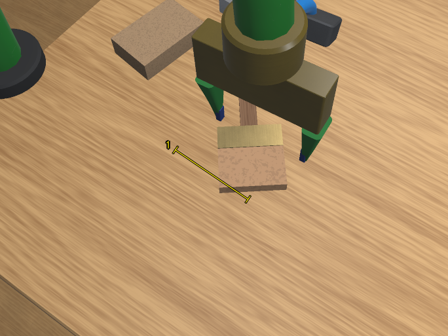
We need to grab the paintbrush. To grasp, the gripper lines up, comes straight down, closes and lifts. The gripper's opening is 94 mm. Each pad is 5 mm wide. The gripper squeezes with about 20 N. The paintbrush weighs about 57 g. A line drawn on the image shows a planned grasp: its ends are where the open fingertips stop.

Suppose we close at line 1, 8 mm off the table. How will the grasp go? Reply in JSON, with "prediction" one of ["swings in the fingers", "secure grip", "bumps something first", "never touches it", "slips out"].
{"prediction": "slips out"}
